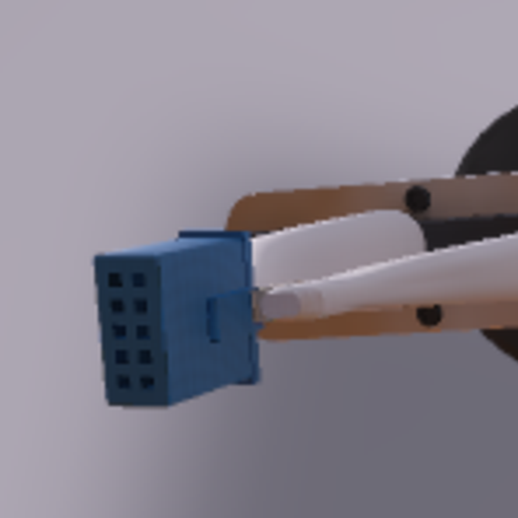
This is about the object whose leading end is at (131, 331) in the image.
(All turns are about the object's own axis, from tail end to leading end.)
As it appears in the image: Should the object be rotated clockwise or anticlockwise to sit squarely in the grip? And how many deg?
4 degrees anticlockwise
